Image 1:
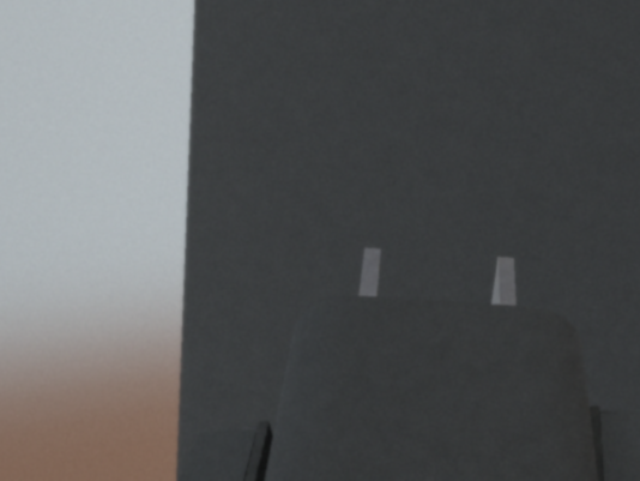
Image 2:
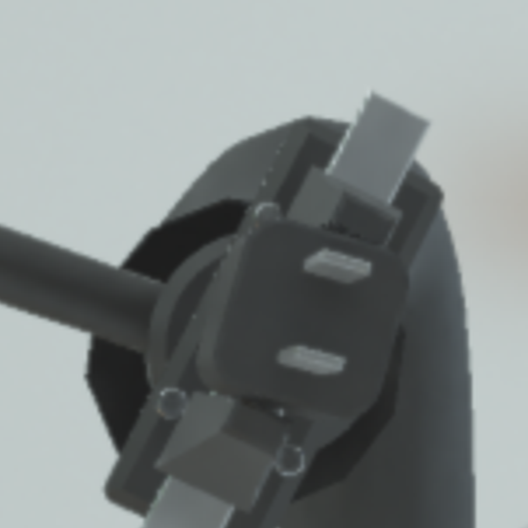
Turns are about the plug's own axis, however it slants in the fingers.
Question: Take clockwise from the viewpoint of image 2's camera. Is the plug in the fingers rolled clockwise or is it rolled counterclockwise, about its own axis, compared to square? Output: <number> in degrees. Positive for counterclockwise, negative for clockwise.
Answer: 11.1

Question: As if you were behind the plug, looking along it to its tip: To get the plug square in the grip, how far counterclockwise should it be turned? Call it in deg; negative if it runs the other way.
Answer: 11.1
